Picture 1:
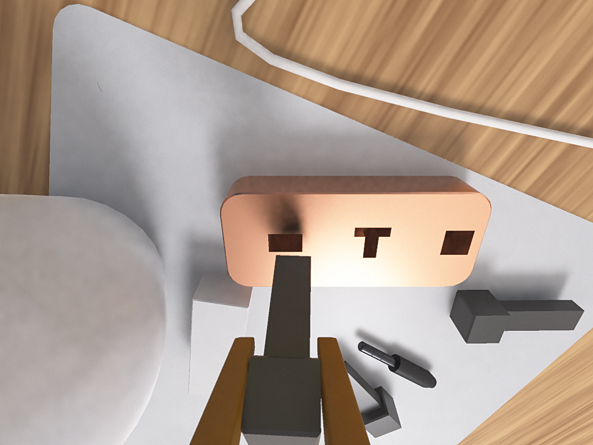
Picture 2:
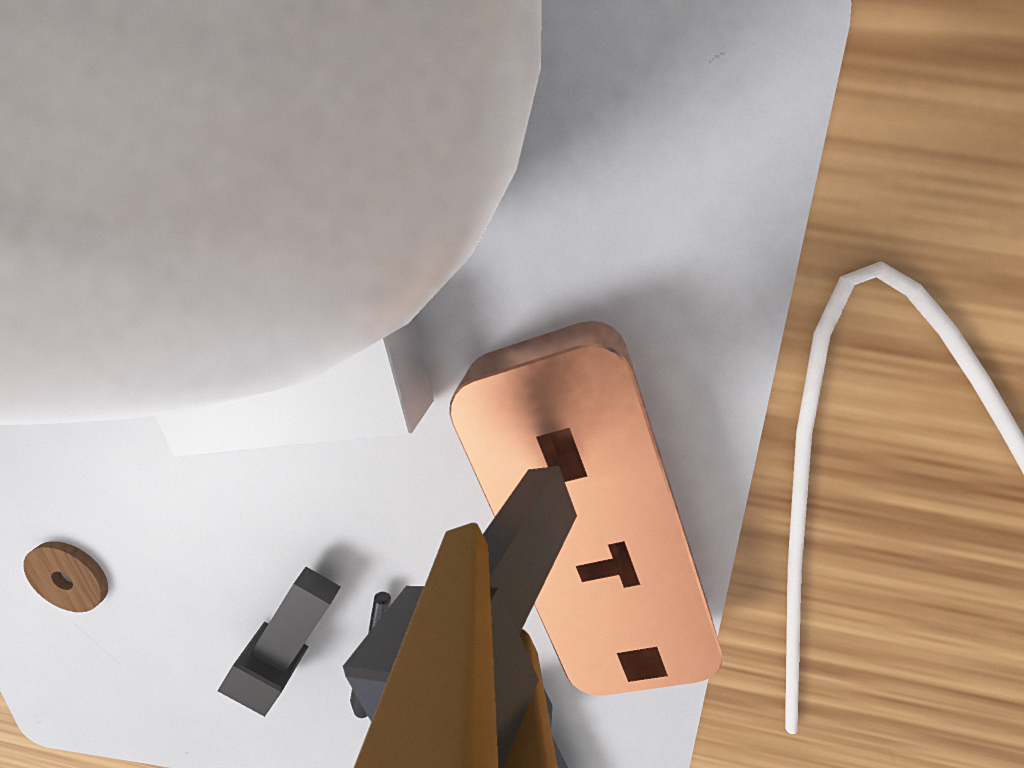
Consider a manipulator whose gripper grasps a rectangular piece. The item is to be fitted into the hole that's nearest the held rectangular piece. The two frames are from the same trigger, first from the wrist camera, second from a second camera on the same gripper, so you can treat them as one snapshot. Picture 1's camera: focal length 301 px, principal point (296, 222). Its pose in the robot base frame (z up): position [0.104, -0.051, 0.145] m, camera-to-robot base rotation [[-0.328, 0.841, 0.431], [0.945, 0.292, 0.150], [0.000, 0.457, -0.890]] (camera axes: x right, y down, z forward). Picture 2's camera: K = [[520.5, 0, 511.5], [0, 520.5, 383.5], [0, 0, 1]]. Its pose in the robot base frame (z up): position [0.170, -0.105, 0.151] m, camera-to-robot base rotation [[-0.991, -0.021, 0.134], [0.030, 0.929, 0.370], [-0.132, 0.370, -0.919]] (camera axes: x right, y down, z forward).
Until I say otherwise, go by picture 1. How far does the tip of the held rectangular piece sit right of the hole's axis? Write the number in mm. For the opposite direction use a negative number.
4.1
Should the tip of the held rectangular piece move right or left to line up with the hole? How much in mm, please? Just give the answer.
4.1 mm left
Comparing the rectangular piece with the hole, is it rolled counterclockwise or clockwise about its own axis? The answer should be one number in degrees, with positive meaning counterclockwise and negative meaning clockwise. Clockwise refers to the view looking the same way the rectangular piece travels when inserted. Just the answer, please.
0
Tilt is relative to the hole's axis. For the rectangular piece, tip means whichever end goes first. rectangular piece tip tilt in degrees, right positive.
2
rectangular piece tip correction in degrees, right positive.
-2
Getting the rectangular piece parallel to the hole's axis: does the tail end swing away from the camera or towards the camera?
Towards
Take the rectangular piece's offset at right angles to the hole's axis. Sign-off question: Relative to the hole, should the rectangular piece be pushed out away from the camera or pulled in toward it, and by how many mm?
In toward the camera, 3.3 mm
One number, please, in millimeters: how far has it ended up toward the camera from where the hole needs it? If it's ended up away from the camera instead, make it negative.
-3.3 mm
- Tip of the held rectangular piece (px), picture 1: (293, 262)
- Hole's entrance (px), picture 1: (285, 243)
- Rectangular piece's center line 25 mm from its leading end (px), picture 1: (290, 312)
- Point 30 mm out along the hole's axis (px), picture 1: (282, 283)
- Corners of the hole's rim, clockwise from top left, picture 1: (267, 234), (302, 234), (302, 252), (268, 252)
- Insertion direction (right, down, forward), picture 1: [0.00, -0.46, 0.89]
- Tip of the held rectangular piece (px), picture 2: (552, 492)
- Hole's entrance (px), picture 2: (562, 456)
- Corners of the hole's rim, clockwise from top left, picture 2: (535, 436), (569, 427), (587, 476), (554, 484)
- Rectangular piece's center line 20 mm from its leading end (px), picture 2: (524, 541)
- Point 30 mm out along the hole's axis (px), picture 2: (556, 522)
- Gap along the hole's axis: 10.6 mm
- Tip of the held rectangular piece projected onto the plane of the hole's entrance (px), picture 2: (554, 471)
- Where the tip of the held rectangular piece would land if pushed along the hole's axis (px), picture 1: (293, 249)
